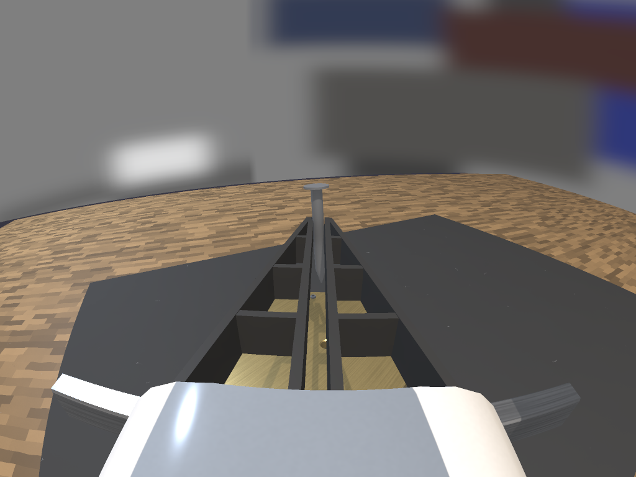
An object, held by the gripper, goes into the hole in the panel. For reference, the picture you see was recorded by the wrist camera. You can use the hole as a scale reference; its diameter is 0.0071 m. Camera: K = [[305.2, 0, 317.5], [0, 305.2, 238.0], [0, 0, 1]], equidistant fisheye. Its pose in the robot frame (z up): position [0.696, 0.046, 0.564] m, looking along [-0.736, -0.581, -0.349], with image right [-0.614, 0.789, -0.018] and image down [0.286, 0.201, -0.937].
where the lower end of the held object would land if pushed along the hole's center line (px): (322, 348)
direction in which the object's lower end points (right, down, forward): [0.05, 0.94, 0.33]
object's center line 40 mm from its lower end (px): (317, 204)
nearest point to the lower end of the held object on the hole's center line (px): (326, 278)
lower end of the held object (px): (321, 282)
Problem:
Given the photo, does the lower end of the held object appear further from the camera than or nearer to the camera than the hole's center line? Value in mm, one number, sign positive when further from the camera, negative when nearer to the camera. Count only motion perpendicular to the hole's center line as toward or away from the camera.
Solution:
-4
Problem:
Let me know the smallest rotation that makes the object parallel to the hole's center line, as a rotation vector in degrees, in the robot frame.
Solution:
[-2, 0, 0]
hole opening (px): (326, 343)
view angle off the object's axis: 63 degrees
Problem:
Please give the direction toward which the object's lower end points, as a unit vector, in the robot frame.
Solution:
[0.00, 0.04, -1.00]
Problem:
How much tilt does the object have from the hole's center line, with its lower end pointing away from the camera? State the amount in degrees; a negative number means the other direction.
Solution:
-1
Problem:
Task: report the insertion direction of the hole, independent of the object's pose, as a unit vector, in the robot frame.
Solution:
[0.00, 0.00, -1.00]
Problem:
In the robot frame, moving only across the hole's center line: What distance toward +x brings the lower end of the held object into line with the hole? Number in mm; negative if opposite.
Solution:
-5
